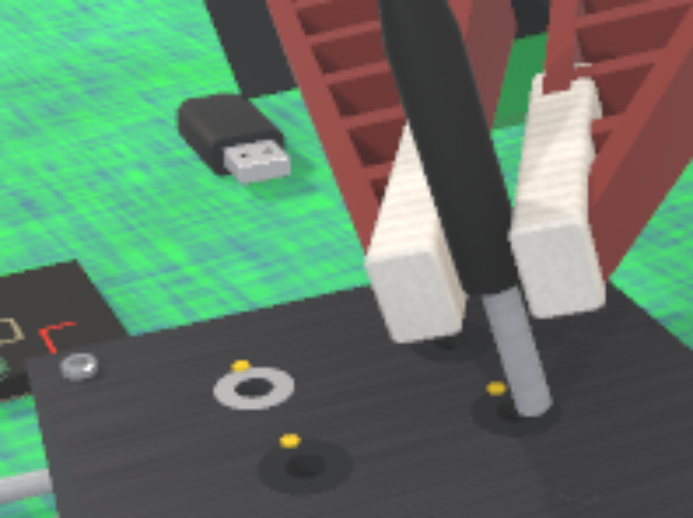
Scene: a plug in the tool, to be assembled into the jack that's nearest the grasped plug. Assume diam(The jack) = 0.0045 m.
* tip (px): (535, 409)
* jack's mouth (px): (515, 411)
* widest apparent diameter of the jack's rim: 40 px
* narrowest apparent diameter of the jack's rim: 21 px
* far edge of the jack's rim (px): (516, 401)
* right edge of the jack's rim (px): (535, 412)
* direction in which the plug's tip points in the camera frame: [0.27, 0.76, 0.59]
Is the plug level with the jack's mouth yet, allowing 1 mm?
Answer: yes
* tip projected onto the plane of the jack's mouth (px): (535, 413)
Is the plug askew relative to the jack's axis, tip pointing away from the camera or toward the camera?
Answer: away
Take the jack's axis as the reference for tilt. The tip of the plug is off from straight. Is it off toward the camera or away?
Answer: away
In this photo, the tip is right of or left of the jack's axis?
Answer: right
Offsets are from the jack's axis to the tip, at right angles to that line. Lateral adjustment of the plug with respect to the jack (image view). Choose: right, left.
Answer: Left
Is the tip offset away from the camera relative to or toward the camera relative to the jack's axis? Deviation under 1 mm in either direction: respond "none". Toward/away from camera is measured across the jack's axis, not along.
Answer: none
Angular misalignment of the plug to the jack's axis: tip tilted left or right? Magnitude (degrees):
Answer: right, 15°
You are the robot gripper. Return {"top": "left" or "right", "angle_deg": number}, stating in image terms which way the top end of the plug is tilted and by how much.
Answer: {"top": "left", "angle_deg": 15}
